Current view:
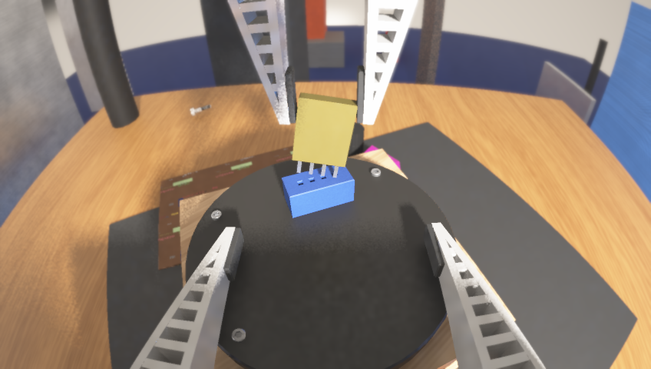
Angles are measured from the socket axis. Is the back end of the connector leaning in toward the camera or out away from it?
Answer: away

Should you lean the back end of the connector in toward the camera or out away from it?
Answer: toward

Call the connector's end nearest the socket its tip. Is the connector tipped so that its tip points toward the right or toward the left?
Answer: Its tip points toward the left.

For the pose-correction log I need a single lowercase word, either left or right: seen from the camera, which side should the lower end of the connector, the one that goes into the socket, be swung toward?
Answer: right

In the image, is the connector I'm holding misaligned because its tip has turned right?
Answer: No

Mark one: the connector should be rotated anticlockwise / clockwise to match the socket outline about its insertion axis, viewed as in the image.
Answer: anticlockwise

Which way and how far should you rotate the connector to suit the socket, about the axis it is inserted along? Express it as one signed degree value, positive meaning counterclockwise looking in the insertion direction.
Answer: +22.4°

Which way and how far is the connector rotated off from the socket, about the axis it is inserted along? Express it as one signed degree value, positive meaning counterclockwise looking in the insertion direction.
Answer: -22.4°
